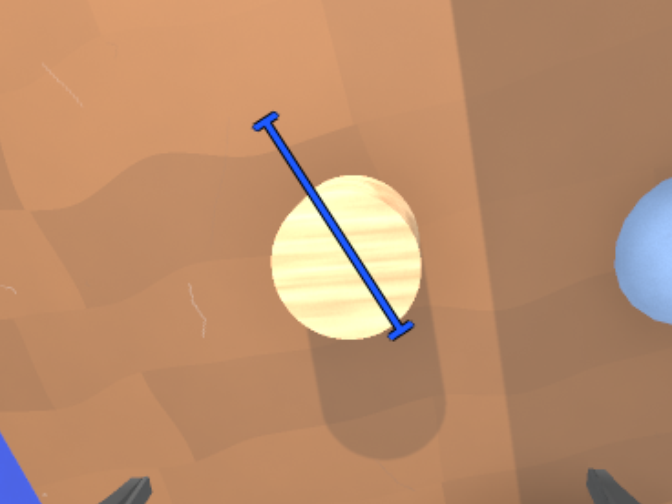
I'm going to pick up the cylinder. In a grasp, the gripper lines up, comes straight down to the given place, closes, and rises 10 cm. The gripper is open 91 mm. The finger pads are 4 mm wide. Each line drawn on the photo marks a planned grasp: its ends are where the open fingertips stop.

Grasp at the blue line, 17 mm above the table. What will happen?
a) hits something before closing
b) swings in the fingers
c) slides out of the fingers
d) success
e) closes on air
d
